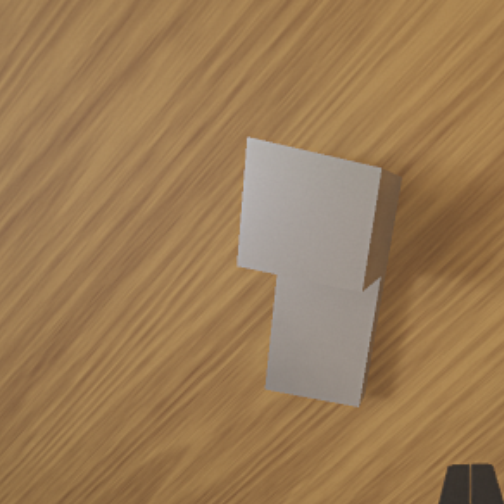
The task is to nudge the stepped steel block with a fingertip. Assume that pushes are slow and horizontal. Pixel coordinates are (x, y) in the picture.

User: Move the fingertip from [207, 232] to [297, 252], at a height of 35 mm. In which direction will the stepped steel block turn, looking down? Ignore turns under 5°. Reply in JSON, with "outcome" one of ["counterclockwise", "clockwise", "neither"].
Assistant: {"outcome": "neither"}
